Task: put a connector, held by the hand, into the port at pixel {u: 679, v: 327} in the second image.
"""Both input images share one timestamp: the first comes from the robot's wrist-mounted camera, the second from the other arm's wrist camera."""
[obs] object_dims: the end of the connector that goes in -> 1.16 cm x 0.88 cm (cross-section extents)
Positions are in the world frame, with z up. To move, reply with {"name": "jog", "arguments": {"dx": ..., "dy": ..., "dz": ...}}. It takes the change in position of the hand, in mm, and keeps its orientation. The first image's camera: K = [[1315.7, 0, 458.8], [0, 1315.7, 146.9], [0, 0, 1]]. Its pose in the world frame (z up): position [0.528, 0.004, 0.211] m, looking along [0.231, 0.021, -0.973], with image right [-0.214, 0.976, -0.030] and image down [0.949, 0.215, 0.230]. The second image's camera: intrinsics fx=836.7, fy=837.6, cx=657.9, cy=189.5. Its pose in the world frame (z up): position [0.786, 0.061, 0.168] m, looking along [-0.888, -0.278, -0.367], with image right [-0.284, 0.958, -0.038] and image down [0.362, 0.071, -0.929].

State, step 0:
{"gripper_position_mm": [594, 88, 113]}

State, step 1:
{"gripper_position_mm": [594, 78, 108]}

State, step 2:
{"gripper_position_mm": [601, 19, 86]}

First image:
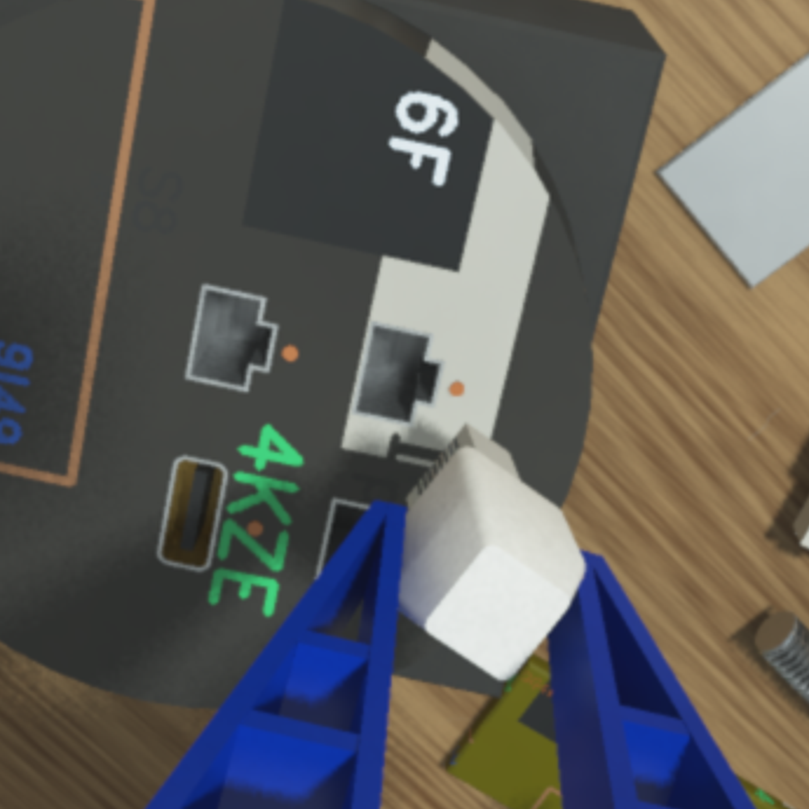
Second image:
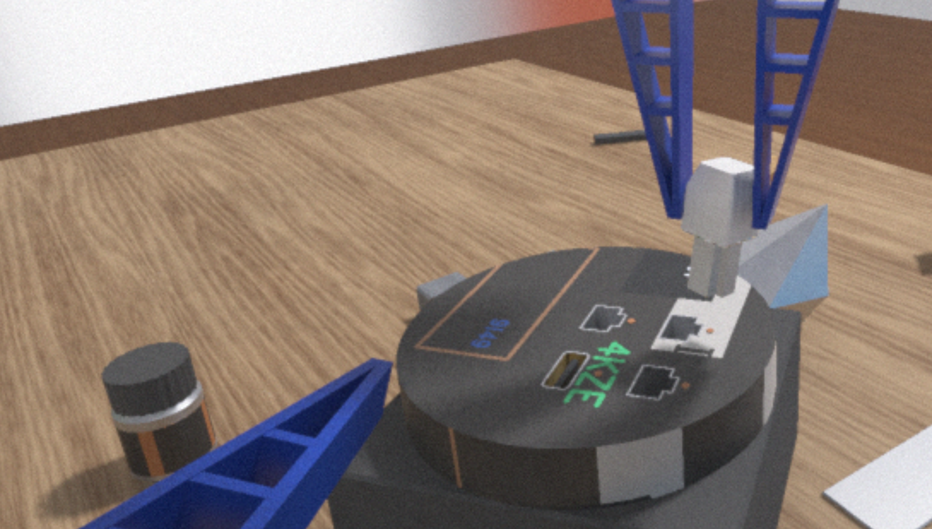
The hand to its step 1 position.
{"name": "jog", "arguments": {"dx": -7, "dy": 59, "dz": 22}}
